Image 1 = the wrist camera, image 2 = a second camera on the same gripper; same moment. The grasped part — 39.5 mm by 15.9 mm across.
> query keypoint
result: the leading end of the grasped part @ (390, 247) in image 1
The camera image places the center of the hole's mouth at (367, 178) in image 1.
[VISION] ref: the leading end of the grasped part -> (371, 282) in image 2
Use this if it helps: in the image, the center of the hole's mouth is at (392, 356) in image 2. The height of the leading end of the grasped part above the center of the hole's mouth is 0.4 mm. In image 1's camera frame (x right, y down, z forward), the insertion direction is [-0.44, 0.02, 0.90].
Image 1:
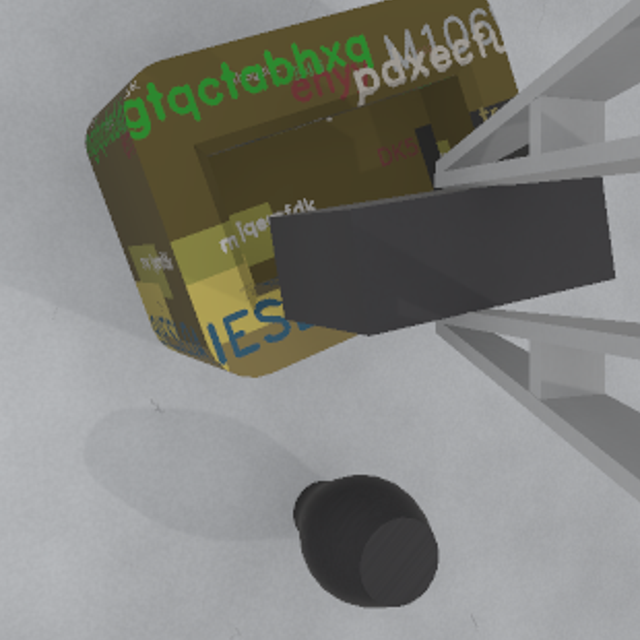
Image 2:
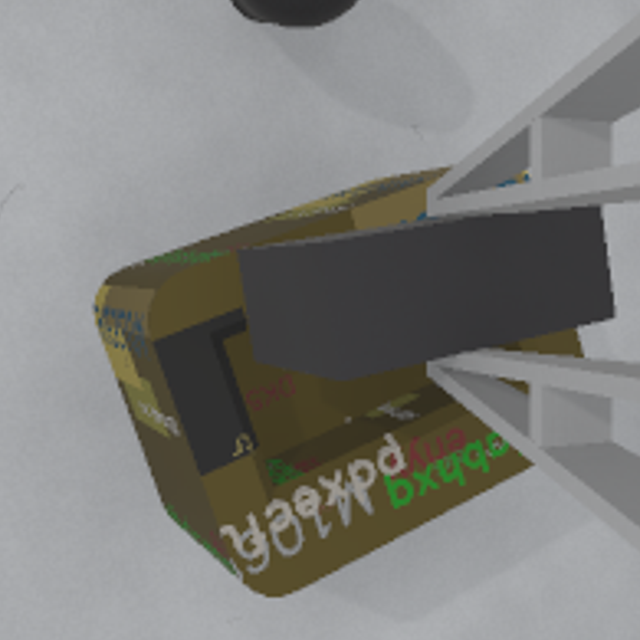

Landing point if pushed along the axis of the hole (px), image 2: (370, 282)
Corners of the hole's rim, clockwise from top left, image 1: (210, 153), (463, 72), (503, 200), (261, 297)
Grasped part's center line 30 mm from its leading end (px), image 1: (490, 246)
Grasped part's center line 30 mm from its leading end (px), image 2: (477, 283)
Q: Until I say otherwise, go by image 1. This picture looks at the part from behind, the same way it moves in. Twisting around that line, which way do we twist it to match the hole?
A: Counterclockwise.
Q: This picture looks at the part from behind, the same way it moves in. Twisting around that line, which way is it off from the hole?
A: Clockwise.
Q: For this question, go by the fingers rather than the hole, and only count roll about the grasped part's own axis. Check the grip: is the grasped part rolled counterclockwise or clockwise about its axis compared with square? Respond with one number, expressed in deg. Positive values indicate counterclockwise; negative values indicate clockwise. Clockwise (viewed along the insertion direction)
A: +10
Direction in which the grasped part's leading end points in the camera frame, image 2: [-0.44, 0.00, 0.90]
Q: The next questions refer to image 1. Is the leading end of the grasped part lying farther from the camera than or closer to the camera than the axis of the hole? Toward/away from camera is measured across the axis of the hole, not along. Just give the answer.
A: Farther
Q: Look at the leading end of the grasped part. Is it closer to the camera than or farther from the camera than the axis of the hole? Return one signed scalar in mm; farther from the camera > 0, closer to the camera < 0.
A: +2.4
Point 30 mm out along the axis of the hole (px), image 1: (462, 159)
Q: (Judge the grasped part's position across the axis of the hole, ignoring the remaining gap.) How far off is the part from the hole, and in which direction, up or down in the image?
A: 11.5 mm down
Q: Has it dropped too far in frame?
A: Yes
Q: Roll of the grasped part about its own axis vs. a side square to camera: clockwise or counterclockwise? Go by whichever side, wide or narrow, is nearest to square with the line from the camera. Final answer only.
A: Counterclockwise
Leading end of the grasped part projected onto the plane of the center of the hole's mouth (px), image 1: (389, 247)
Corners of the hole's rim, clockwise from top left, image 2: (226, 341), (494, 234), (533, 368), (278, 491)
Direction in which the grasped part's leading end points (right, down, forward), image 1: [-0.45, 0.00, 0.89]
